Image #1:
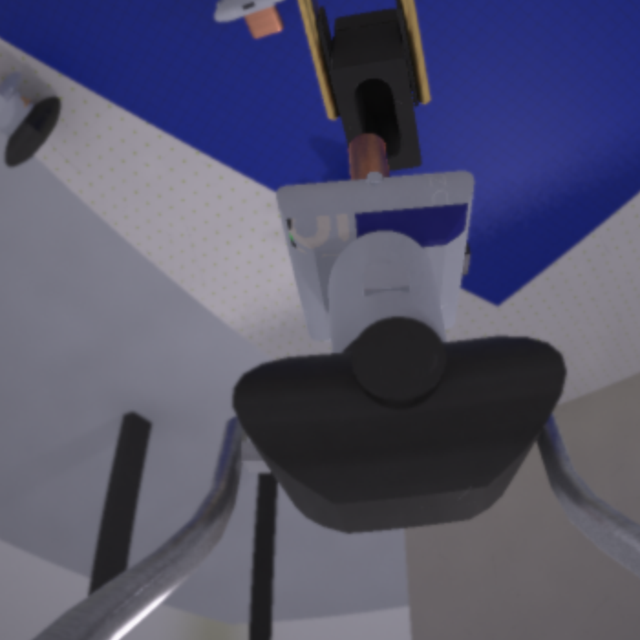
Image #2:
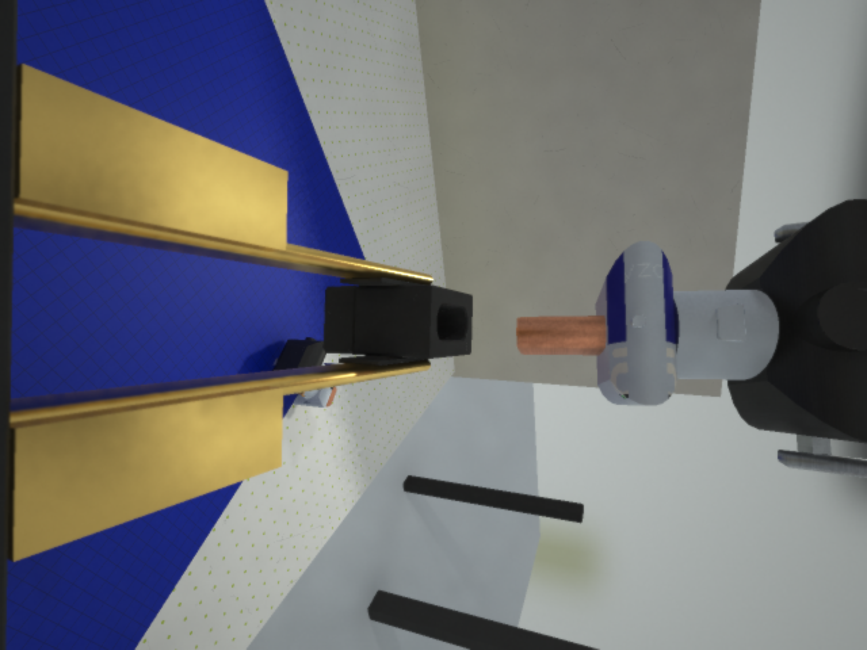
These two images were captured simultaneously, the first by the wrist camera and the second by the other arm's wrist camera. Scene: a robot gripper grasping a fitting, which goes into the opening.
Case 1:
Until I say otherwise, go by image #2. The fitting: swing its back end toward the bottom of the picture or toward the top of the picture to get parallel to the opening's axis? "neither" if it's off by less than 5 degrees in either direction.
neither
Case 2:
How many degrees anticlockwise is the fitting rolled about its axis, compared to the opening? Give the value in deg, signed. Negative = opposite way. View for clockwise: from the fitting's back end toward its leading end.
-7.7
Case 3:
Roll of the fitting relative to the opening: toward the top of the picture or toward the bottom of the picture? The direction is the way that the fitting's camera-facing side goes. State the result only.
Up
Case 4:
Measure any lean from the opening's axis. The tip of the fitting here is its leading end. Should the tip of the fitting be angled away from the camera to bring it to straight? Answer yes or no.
yes
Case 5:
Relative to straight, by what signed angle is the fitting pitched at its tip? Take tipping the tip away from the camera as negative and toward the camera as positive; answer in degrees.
+8.7°
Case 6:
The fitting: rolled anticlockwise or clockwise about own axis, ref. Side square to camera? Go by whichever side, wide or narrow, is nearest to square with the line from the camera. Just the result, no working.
Clockwise
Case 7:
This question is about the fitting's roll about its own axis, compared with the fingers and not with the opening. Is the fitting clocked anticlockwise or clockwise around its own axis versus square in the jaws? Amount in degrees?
Clockwise, 0.2 degrees
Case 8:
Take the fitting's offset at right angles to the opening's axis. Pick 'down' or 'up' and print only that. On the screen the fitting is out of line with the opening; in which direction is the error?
down
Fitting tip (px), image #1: (367, 168)
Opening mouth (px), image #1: (378, 120)
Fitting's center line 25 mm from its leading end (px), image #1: (377, 255)
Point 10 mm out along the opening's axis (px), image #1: (379, 143)
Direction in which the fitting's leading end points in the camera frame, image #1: [-0.12, -0.73, 0.67]
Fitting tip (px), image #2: (519, 336)
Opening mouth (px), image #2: (453, 323)
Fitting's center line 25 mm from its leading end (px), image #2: (618, 336)
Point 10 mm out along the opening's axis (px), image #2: (487, 324)
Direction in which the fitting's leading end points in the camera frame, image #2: [-0.97, 0.01, 0.24]
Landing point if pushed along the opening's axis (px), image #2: (453, 334)
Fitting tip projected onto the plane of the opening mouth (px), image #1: (366, 123)
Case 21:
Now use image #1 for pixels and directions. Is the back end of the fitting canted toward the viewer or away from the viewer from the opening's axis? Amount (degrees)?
Away, 8.3 degrees
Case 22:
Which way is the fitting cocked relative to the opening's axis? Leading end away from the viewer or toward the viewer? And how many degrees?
Toward, 8.3 degrees
